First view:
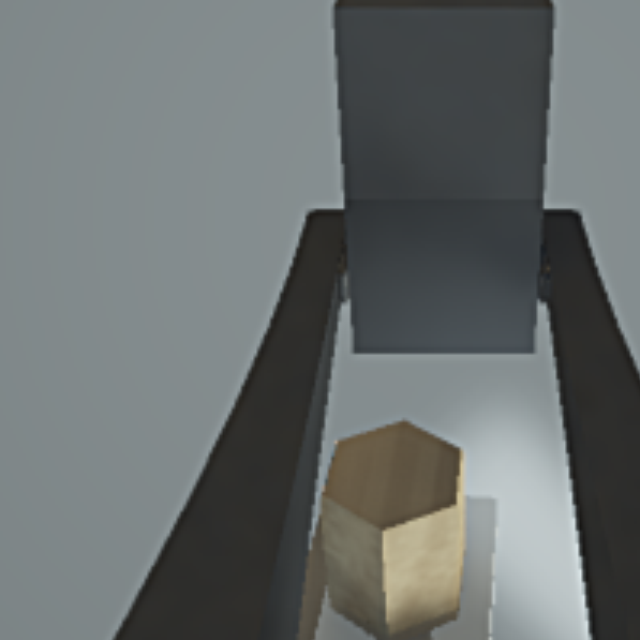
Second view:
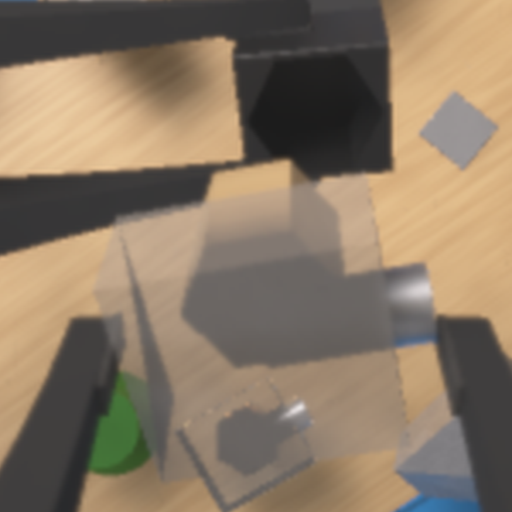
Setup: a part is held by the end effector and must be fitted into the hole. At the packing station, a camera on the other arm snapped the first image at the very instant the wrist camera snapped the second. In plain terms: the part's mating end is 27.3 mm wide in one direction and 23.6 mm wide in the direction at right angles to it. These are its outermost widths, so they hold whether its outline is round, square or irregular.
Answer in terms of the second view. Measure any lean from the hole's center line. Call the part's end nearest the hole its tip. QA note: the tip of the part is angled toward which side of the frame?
Left
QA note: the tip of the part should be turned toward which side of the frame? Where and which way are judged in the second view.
Right
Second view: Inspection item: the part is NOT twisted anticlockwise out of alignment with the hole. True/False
False
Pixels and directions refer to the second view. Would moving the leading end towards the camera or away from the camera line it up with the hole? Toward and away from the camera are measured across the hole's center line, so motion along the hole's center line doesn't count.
Towards
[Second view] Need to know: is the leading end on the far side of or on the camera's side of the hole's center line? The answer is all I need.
Far side
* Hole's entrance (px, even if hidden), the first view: (443, 299)
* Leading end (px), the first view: (394, 471)
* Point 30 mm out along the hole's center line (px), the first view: (443, 436)
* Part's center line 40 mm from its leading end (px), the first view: (400, 620)
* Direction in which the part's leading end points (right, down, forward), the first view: [0.00, -0.87, -0.50]
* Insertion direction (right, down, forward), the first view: [0.00, -0.88, -0.47]
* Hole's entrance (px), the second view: (315, 117)
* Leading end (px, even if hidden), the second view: (265, 222)
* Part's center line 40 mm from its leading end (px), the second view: (261, 342)
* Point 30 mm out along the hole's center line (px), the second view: (315, 177)
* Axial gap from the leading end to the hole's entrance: 29.0 mm
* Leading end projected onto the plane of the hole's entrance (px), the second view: (271, 159)
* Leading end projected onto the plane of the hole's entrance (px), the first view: (389, 333)
